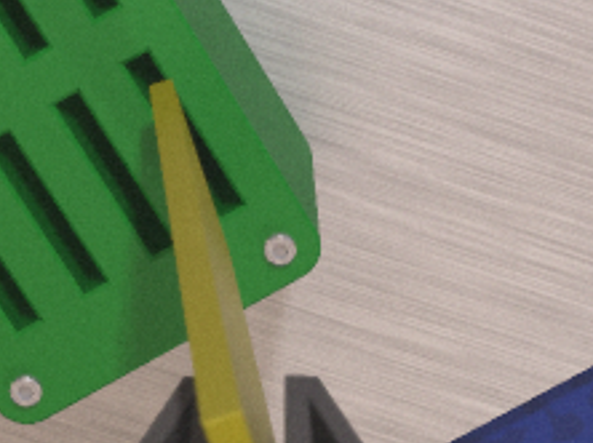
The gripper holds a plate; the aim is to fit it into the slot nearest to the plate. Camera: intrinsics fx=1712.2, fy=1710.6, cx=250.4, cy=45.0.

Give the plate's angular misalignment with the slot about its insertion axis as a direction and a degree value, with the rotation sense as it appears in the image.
clockwise 13.6 deg

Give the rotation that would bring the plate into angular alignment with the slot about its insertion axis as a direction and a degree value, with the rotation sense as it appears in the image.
anticlockwise 13.6 deg

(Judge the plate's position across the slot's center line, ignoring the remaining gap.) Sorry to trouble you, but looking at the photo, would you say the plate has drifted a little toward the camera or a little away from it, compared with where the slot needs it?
away

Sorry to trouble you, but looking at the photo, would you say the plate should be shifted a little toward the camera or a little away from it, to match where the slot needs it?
toward

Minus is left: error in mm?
1.2 mm

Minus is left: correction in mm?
-1.2 mm

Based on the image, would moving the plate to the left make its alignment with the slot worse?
No

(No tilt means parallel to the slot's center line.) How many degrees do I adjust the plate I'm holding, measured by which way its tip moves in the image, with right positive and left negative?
5.6°

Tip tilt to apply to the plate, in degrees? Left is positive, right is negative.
-5.6°
